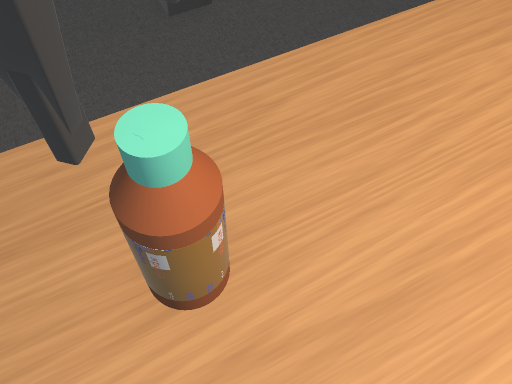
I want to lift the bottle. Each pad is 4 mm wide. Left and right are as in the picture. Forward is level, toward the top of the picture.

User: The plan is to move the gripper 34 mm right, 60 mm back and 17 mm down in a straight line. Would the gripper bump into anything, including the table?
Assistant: No
